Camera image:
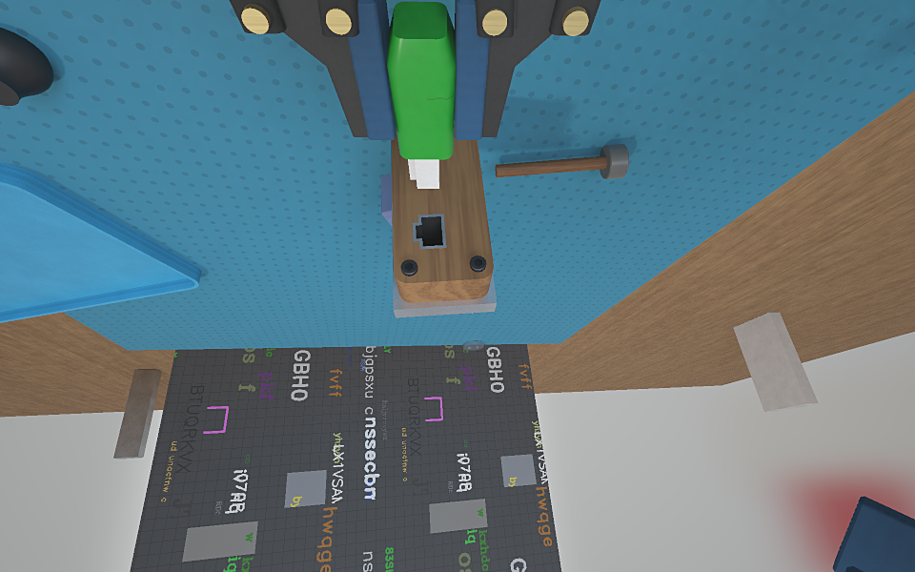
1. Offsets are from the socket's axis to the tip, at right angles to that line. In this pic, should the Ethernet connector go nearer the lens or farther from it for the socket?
Nearer
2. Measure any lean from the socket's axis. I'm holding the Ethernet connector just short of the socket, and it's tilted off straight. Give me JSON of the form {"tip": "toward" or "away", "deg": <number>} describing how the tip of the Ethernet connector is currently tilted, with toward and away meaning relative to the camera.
{"tip": "away", "deg": 2}
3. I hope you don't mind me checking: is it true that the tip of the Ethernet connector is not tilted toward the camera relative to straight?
Yes
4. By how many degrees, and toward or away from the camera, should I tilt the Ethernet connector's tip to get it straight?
2 degrees, toward the camera.
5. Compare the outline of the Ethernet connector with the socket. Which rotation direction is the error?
Clockwise
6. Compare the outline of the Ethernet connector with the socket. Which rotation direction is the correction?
Counterclockwise
